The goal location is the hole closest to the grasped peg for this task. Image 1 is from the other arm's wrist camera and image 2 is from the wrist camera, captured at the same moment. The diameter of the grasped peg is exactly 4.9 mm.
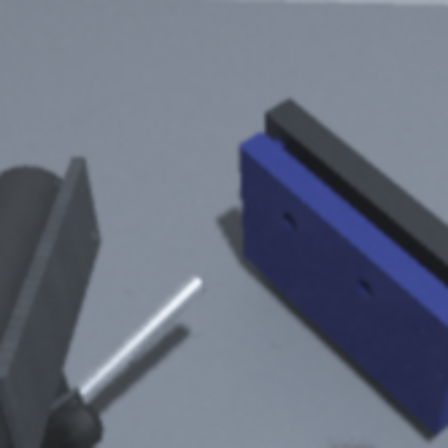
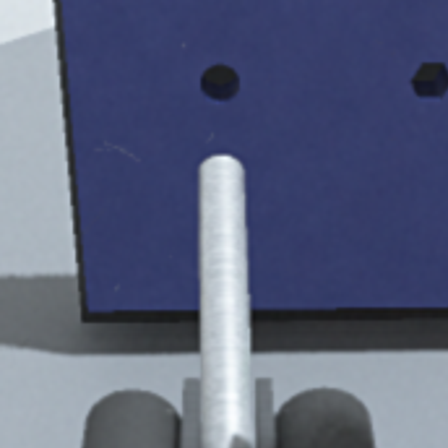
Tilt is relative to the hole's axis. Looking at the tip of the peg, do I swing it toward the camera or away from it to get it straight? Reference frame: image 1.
Away

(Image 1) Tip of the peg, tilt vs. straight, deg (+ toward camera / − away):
16.0°

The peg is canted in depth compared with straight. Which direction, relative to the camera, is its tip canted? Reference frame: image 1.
Toward the camera

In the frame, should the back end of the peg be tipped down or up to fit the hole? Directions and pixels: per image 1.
up

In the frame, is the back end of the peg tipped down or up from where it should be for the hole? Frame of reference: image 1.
down
